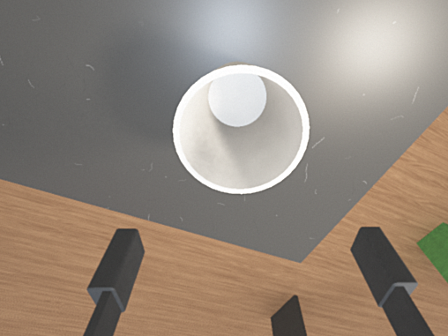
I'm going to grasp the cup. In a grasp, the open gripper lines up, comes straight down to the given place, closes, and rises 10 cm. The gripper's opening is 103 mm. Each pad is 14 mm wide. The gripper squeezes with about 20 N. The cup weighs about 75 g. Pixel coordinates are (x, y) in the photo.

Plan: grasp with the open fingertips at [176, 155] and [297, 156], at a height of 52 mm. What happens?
It slips out as the fingers close.
